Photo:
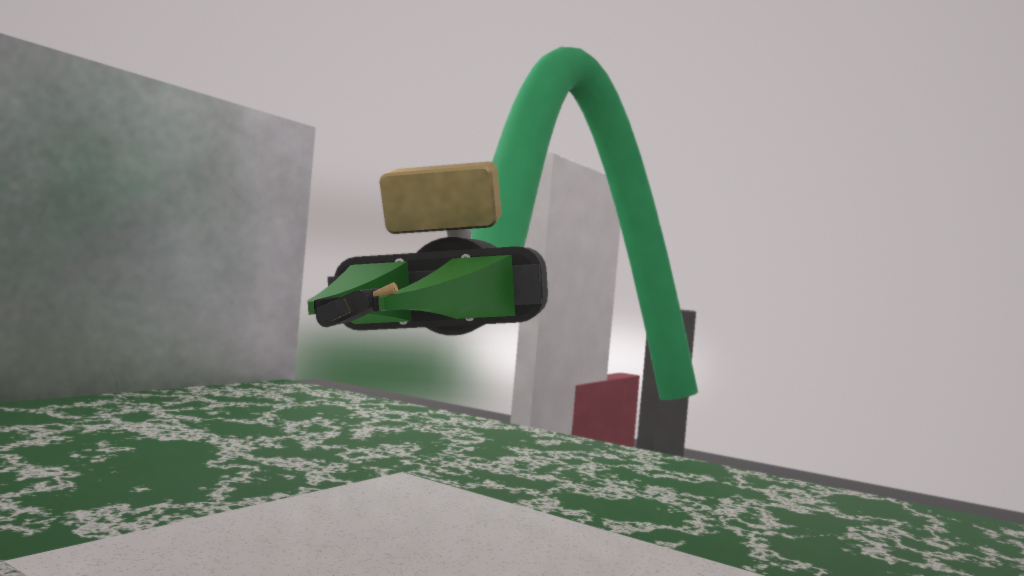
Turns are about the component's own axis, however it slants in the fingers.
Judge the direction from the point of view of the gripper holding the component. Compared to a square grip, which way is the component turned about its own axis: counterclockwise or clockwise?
clockwise
